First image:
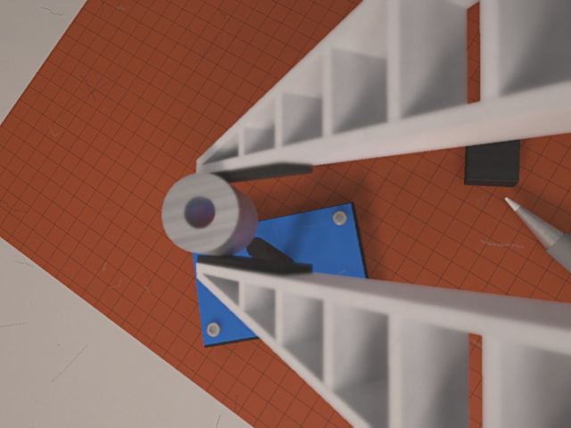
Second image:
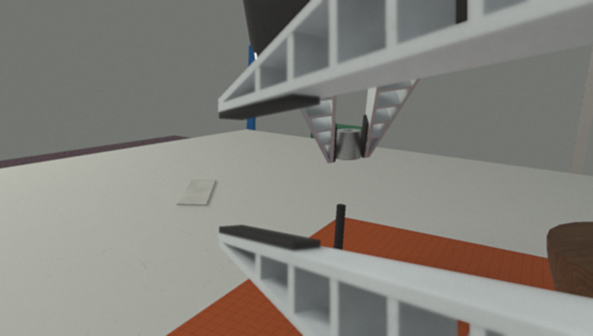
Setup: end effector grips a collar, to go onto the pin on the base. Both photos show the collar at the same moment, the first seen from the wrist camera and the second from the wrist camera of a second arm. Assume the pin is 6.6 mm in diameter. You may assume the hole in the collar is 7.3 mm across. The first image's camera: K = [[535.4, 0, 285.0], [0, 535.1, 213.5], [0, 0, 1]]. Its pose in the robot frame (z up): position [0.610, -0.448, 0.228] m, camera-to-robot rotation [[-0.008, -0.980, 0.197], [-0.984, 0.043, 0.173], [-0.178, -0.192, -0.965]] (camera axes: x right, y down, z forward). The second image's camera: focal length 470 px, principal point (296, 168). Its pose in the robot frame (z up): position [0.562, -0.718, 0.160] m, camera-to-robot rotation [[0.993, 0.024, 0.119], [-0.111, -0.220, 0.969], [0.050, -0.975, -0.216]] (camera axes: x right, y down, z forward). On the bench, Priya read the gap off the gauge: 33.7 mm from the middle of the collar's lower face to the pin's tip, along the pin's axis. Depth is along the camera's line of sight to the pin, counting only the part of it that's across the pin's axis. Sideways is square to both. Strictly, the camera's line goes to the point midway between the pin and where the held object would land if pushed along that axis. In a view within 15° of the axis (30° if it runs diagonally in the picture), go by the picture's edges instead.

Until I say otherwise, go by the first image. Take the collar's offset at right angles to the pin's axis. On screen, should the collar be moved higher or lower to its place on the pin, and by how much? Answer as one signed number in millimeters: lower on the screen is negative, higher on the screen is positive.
-1.6 mm
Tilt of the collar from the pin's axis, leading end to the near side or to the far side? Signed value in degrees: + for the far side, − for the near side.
2
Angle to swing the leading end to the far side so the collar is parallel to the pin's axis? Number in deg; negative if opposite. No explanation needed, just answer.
-2
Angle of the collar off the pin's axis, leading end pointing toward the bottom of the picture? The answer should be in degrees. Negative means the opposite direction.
-4
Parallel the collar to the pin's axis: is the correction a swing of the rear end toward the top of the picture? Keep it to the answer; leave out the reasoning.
yes
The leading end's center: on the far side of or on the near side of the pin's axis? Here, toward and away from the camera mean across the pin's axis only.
far side
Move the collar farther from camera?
No
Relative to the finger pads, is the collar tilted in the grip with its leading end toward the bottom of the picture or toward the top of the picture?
down
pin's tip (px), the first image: (256, 247)
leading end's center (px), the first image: (224, 221)
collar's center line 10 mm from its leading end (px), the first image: (212, 217)
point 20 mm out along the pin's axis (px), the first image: (239, 237)
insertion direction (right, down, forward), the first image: [0.18, 0.19, 0.97]
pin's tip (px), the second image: (341, 205)
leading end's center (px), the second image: (347, 157)
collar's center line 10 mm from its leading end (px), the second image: (347, 143)
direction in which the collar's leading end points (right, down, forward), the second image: [0.02, 0.98, 0.22]
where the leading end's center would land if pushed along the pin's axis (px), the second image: (344, 205)
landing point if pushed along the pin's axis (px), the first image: (255, 240)
